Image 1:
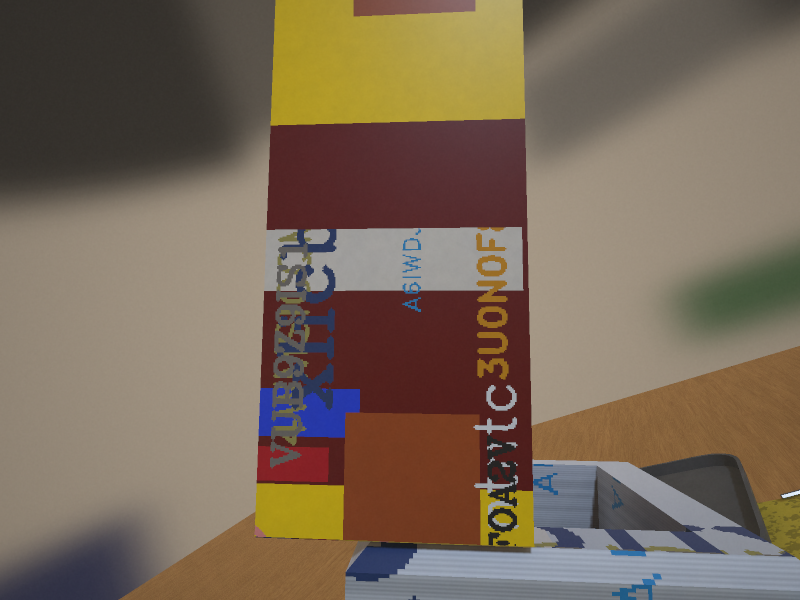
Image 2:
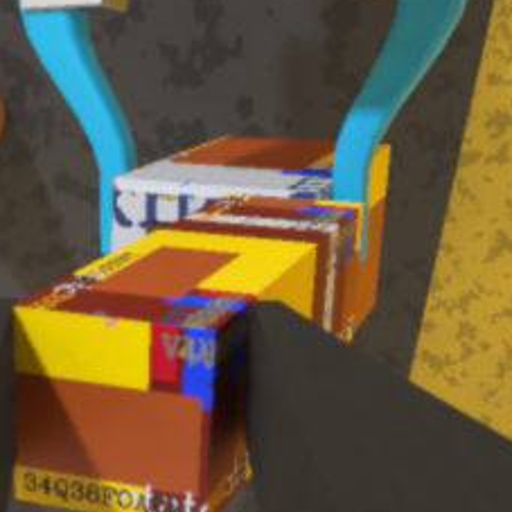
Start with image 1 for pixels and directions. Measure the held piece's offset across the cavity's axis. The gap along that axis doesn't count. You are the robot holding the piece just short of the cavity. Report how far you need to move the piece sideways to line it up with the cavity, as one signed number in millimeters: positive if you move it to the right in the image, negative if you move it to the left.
+14 mm
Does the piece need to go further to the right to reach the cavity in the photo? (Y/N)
Y
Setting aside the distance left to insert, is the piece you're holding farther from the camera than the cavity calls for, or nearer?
Nearer
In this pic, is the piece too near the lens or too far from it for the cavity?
Too near
